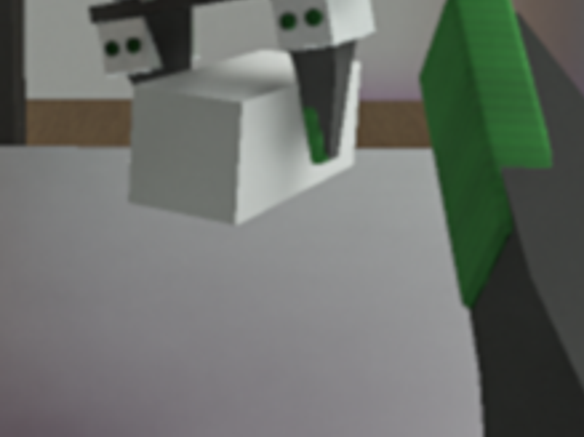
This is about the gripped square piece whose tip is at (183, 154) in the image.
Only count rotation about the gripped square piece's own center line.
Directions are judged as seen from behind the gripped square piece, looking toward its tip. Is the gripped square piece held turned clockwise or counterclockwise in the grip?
counterclockwise

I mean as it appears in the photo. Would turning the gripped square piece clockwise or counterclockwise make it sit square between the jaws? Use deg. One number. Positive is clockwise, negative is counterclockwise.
-14.2

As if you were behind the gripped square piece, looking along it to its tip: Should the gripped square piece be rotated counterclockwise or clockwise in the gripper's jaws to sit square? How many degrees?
clockwise, 14.2°
